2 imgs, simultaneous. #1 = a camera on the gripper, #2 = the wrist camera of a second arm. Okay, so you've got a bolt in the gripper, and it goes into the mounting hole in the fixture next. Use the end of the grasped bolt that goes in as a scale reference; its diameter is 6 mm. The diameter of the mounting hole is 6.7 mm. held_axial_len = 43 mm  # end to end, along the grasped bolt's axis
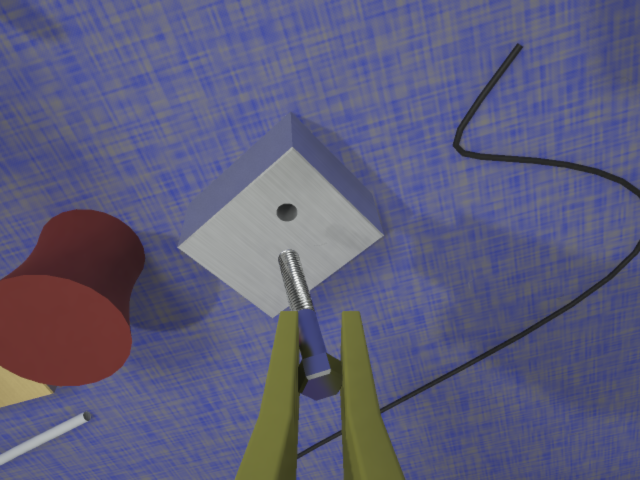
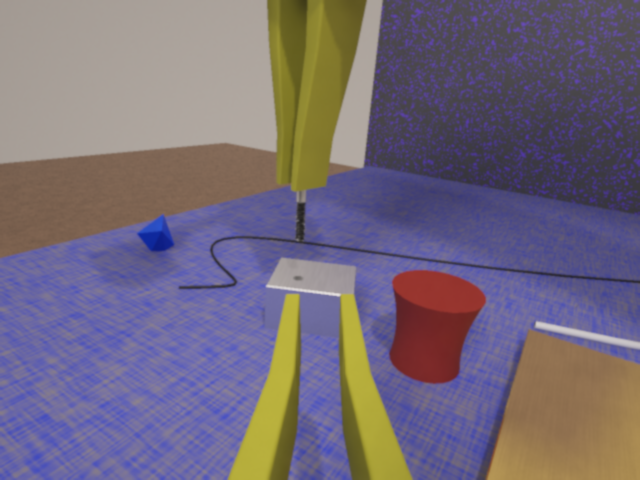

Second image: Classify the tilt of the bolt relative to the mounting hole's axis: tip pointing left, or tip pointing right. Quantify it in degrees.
Right, 2°
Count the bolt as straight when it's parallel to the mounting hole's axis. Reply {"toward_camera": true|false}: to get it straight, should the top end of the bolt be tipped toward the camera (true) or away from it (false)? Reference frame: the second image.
{"toward_camera": true}
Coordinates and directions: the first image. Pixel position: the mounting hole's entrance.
(287, 212)
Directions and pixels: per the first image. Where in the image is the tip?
(288, 257)
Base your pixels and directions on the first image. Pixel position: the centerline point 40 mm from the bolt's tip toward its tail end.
(319, 375)
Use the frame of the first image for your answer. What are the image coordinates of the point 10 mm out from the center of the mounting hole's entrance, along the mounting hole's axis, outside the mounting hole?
(287, 229)
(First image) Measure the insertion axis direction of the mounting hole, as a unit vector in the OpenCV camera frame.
[-0.06, -0.56, 0.83]
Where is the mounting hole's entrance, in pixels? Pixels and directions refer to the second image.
(298, 278)
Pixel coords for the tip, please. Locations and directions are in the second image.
(299, 240)
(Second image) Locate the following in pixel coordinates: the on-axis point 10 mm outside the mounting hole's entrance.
(299, 263)
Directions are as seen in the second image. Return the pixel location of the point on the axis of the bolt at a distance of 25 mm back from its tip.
(301, 197)
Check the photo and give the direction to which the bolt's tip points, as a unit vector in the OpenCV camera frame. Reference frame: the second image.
[-0.05, 0.98, 0.18]
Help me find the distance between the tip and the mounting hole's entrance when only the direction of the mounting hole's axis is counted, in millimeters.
24.9 mm
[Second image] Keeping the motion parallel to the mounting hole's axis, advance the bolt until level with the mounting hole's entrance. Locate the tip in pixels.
(297, 278)
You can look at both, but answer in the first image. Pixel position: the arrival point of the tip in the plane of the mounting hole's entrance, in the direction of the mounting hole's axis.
(286, 210)
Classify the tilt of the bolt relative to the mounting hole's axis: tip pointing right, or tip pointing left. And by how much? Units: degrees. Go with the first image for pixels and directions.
Left, 9°
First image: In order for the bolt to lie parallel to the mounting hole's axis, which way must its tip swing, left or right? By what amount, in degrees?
Right, 9°
